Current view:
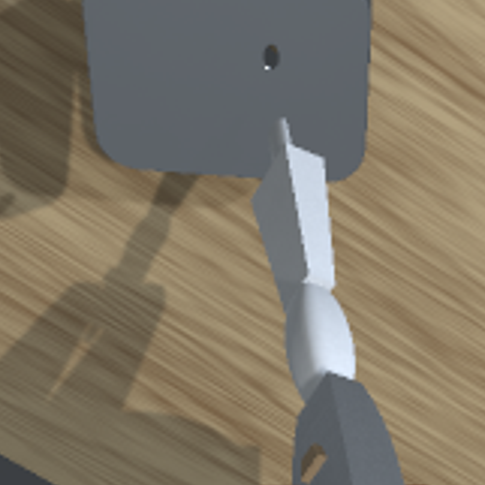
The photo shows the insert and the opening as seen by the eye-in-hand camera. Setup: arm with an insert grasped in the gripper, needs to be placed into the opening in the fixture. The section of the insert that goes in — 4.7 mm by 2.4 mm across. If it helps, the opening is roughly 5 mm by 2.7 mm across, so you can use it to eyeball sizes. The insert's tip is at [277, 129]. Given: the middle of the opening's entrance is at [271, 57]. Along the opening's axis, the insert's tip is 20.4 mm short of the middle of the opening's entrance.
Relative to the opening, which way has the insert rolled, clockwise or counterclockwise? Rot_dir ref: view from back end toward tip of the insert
Clockwise
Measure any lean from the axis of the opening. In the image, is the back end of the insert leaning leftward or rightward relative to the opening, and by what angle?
Rightward, 11°
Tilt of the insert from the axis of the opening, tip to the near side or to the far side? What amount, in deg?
Far side, 7°
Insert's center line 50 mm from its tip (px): [318, 342]
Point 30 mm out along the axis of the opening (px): [246, 156]
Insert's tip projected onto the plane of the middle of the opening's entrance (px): [291, 65]
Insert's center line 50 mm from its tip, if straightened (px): [225, 370]
